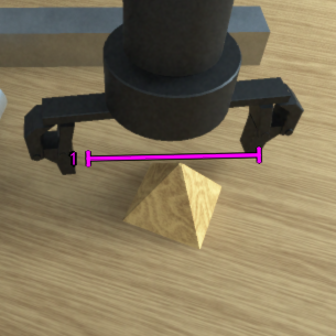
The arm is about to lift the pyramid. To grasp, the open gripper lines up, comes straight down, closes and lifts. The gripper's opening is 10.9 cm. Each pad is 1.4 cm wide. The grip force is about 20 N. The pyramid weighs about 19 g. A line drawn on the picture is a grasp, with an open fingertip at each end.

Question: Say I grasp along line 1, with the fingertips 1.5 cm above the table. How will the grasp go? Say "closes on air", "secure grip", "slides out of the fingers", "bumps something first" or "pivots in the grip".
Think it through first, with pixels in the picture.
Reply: Open fingertips: (88, 158) and (259, 155)
Way in: clear.
The fingers overlap it by 0.2 cm from their tips.
They meet a corner or a slope.
That's too steep for friction to hold.
Answer: slides out of the fingers
